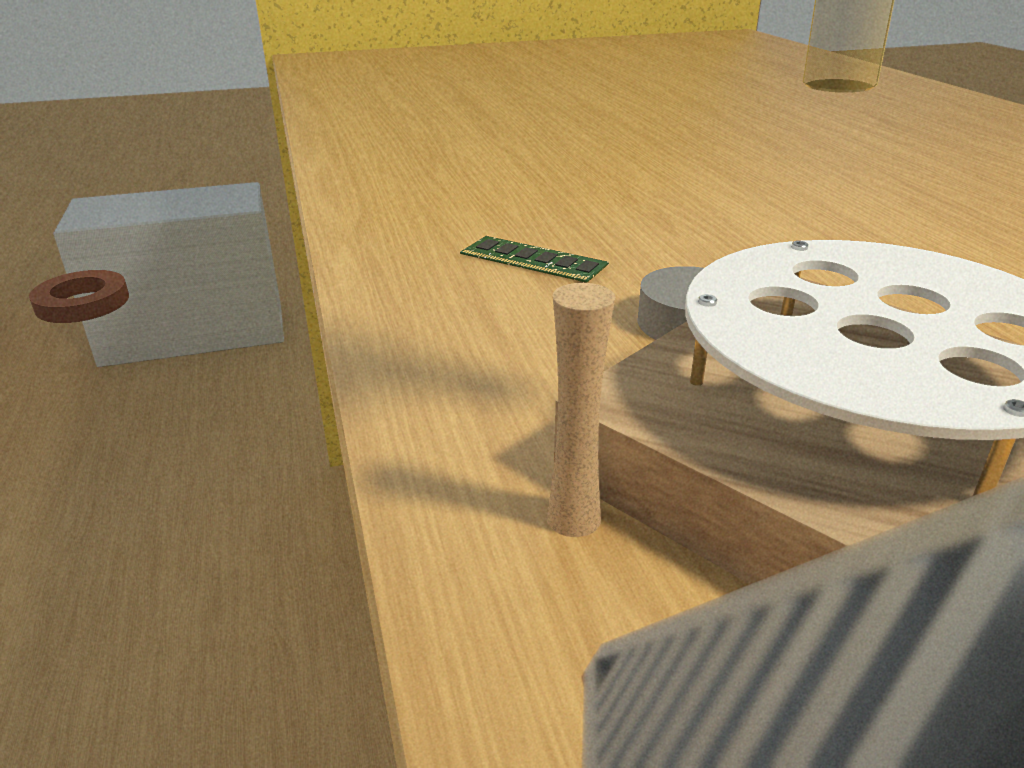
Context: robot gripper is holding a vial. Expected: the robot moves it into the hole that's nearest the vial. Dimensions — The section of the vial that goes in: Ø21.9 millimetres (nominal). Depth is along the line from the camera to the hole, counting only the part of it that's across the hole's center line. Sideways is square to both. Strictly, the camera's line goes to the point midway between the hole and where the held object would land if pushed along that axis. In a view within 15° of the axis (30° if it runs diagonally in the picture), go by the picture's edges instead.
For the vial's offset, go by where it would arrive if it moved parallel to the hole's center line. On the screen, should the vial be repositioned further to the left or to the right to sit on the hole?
It should be repositioned further to the left.
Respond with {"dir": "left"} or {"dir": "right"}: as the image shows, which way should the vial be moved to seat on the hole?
{"dir": "left"}
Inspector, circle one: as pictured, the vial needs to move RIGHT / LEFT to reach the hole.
Left
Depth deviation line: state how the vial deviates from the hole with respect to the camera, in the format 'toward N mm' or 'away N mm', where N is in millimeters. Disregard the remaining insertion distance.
toward 2.3 mm
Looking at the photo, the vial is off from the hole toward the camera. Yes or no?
Yes
